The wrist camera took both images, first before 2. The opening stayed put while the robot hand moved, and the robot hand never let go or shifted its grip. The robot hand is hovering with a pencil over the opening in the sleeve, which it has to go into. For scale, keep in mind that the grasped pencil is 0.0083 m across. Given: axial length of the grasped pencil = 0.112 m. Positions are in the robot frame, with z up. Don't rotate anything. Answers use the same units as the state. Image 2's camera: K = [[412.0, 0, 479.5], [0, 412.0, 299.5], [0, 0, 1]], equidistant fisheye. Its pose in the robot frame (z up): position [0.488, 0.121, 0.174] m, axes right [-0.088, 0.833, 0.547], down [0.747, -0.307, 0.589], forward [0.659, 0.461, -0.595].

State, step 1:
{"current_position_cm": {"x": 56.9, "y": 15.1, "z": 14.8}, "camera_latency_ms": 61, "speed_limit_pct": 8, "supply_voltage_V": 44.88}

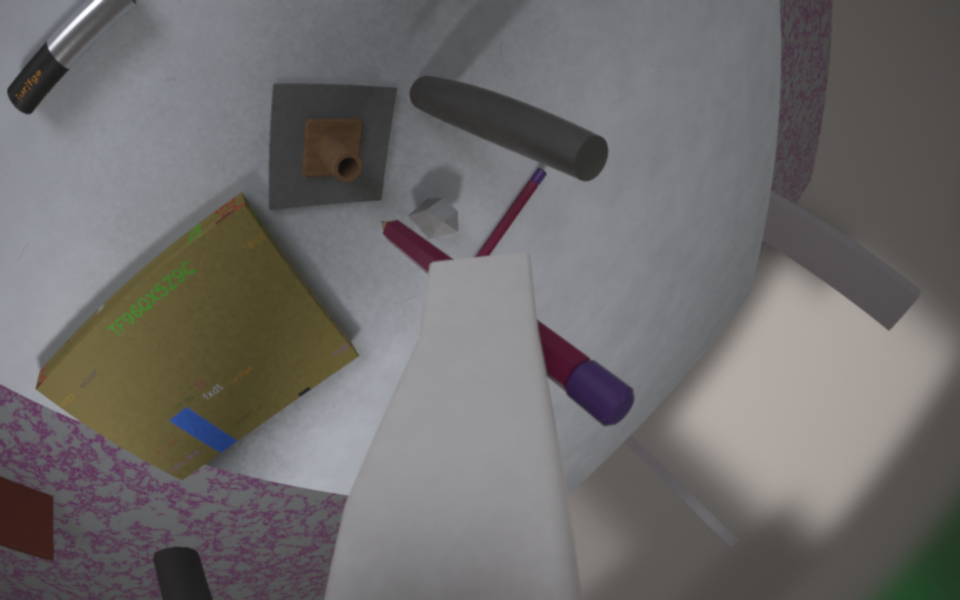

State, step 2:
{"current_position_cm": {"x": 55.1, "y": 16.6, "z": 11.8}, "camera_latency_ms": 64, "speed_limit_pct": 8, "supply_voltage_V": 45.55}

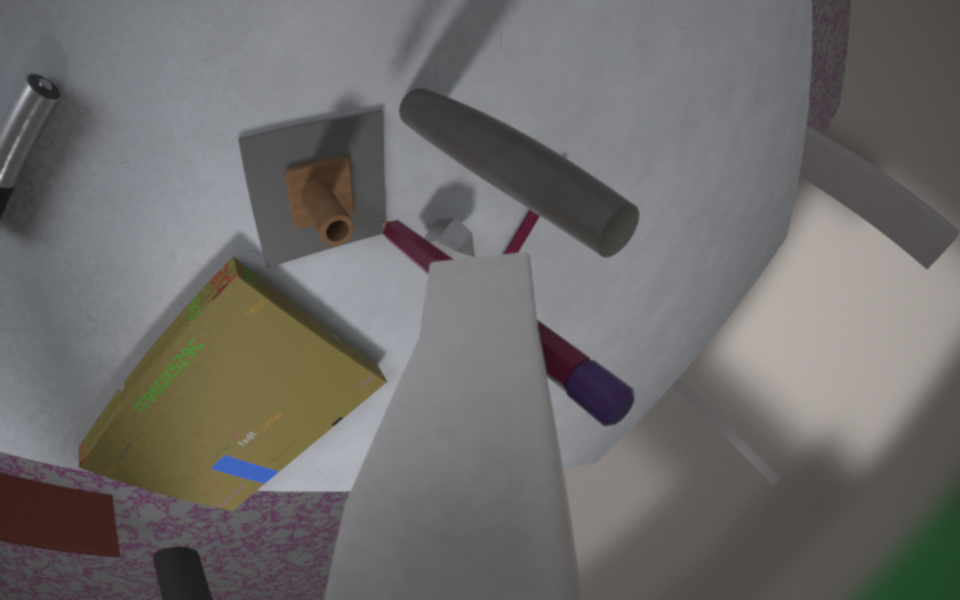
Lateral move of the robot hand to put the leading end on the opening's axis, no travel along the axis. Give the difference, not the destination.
{"x": 0.4, "y": -1.5, "z": 0.0}
